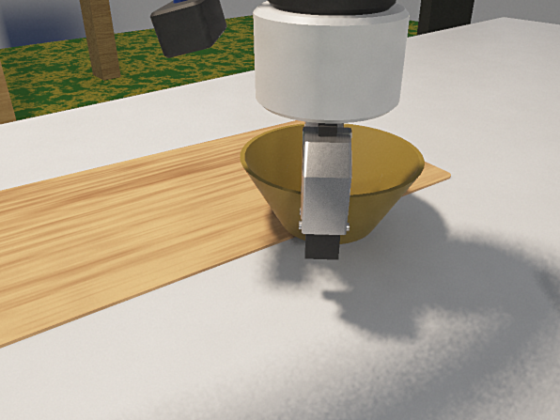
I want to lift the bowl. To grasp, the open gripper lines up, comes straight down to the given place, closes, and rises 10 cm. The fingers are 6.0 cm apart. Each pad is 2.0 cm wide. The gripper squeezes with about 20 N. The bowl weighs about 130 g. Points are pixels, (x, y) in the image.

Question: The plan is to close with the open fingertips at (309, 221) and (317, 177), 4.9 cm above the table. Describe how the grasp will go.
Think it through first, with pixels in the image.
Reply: Way in: clear.
The fingers overlap it by 0.6 cm from their tips.
Width at the pads: 1.0 cm
Once gripped, the pads press on it about 15° from head-on.
Weight: about 130 g
Center of mass: (329, 191), 6.3 cm horizontally from the middle of where it's gripped
That's more twist than the pads can resist.
Answer: It swings in the fingers, since they grip too far from its center of mass.
